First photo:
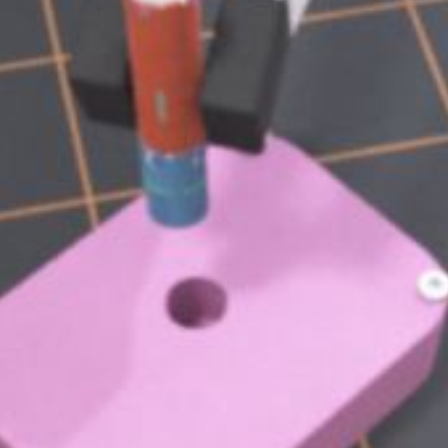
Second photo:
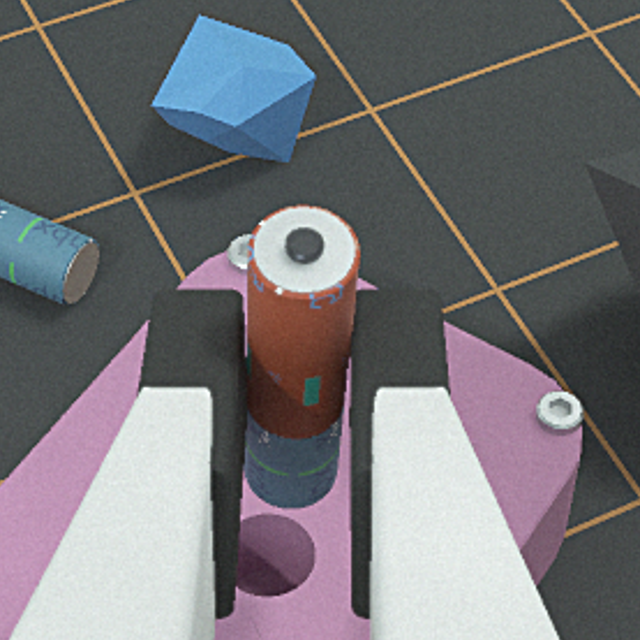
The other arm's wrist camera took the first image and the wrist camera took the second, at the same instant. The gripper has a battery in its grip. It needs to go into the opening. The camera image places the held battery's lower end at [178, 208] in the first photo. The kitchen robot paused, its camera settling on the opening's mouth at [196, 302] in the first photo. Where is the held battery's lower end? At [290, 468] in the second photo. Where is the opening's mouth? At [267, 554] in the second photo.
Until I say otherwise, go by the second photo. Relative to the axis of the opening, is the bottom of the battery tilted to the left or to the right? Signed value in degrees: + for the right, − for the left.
-2
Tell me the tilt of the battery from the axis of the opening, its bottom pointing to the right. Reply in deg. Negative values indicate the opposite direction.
-2
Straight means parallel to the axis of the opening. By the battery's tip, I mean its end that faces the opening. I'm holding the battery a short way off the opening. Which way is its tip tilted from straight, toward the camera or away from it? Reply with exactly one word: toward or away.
away
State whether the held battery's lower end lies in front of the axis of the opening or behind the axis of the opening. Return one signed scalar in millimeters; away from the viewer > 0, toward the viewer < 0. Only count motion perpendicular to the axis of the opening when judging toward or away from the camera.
-3
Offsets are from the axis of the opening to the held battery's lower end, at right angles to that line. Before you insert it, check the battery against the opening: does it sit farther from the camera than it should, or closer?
Closer
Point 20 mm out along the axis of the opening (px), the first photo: [191, 235]
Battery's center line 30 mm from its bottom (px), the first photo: [167, 62]
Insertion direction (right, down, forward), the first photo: [-0.03, 0.46, 0.89]
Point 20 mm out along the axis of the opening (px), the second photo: [265, 461]
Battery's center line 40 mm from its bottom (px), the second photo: [302, 272]
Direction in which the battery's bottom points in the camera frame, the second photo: [-0.05, 0.54, 0.84]
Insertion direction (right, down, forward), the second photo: [-0.02, 0.63, 0.78]
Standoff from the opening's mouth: 23 mm
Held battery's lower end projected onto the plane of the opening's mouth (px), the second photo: [290, 575]
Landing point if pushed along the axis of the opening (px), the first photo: [184, 287]
